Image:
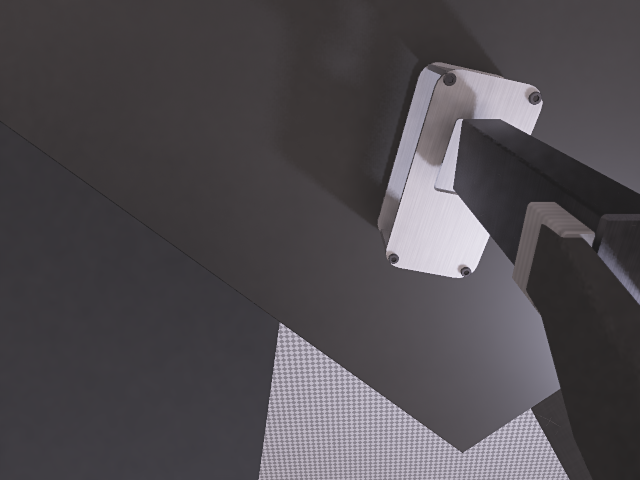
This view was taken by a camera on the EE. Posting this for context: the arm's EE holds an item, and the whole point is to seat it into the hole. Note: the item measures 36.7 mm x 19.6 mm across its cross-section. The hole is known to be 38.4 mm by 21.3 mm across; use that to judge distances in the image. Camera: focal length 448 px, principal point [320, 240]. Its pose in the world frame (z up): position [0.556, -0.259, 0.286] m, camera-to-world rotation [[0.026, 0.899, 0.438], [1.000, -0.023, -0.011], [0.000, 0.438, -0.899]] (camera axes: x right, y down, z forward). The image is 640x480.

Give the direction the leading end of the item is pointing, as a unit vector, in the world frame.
[0.00, 0.00, -1.00]
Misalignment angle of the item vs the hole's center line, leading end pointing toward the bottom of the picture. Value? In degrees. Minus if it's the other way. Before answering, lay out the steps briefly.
Leading end at [475, 155]
50 mm back along its center line: [514, 187]
If it were straight, that would be at [514, 187]
The difference has a component of 0.0 px toward the top of the picture
At about 2.37 px/mm, that's 0.0 / 2.37 = 0.0 mm
Its rear end leans asin(0.0 / 50) = 0° that way
Final answer: 0
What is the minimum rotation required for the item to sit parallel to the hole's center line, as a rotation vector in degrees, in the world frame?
[0, 0, 0]
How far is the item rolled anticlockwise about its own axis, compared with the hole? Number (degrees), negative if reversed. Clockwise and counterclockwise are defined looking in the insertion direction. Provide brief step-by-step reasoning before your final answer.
Across its leading end, its midline runs from [470, 187] to [481, 121]
Matched to the hole, that would run from [464, 186] to [488, 121]
So it's rolled about 11° anticlockwise
Final answer: 11
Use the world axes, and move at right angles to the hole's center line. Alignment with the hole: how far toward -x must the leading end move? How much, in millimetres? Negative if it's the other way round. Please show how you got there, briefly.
Move to the right ≈ -2.8 mm, along [0.03, 1.00, 0.00]
Move toward the bottom of the picture ≈ 3.8 mm, along [1.00, -0.03, 0.00]
x: -2.8 × 0.03 + 3.8 × 1.0 = 3.7 mm
Final answer: -3.7
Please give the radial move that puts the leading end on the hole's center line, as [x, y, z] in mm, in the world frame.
[3.8, -2.9, 0.0]
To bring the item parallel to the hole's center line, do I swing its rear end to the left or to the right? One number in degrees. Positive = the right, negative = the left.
0
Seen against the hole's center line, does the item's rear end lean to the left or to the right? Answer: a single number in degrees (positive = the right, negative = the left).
0
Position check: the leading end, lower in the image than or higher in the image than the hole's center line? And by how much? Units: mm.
3.8 mm higher
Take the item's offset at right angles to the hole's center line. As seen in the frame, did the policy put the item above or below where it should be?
Above
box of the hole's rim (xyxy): [434, 118, 497, 196]
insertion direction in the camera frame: [0.00, -0.44, 0.90]
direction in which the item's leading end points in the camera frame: [0.00, -0.44, 0.90]
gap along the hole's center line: 7.0 mm
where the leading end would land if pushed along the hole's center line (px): [471, 151]
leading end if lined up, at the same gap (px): [469, 162]
